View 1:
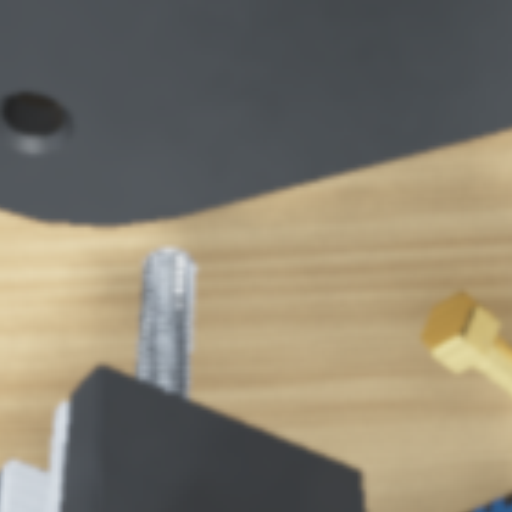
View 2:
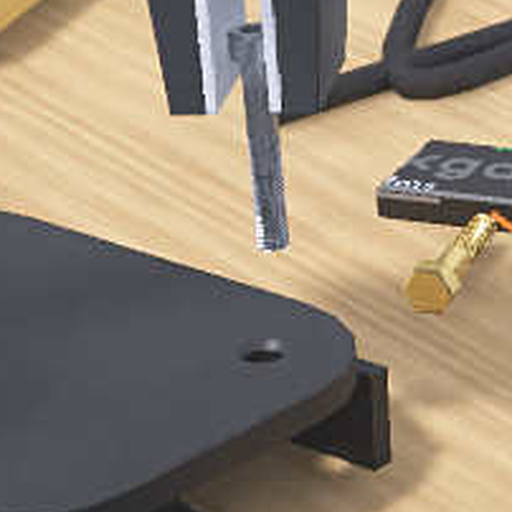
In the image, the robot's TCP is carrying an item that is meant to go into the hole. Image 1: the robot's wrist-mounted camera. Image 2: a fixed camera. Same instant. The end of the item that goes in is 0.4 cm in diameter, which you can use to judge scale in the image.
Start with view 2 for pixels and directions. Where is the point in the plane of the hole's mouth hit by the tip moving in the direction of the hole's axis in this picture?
[277, 307]
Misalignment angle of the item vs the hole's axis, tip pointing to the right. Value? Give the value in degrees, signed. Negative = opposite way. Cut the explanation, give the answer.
2
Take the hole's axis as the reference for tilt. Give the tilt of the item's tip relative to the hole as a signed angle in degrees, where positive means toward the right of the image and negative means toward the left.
+2°
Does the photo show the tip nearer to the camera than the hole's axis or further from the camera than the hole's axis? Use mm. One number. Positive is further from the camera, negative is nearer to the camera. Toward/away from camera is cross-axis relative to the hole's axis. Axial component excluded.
12.5
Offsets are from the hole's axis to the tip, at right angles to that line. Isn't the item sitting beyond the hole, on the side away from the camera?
Yes
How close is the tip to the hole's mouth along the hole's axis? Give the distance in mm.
8.0 mm
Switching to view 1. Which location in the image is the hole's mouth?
[31, 123]
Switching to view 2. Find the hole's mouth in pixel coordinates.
[263, 351]
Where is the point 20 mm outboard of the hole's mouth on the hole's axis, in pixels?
[253, 193]
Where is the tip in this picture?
[273, 246]
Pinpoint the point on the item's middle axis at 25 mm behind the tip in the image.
[255, 48]
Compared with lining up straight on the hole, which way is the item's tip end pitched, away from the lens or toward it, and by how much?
Toward the lens, 2°
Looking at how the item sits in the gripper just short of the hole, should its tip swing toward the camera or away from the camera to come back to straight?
Its tip should swing 2° away from the camera.
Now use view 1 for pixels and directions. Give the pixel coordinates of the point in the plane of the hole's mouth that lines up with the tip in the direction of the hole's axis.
[178, 188]
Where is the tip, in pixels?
[169, 265]
